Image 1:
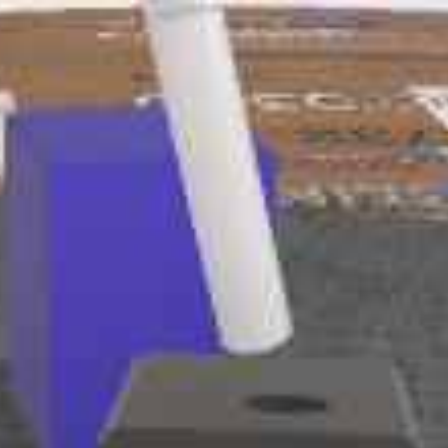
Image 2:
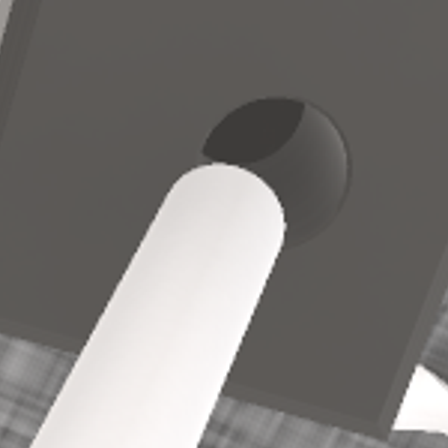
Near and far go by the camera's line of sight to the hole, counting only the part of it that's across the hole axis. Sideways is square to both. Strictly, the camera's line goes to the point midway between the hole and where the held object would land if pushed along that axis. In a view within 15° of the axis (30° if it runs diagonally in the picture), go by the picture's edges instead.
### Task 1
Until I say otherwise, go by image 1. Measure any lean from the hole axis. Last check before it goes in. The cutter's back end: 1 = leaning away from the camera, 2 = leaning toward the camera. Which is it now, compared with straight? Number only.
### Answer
2
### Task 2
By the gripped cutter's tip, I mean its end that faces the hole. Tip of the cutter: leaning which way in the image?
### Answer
Right
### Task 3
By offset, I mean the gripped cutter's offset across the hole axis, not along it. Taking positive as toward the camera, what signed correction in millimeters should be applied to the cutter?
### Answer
-2.2 mm
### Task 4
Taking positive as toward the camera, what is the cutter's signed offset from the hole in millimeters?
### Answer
+2.2 mm
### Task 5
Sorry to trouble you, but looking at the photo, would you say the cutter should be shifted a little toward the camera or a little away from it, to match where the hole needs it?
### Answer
away
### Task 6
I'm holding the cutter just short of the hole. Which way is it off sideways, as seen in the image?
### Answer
Left.
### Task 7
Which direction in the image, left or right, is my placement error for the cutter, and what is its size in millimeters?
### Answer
Left, 3.9 mm
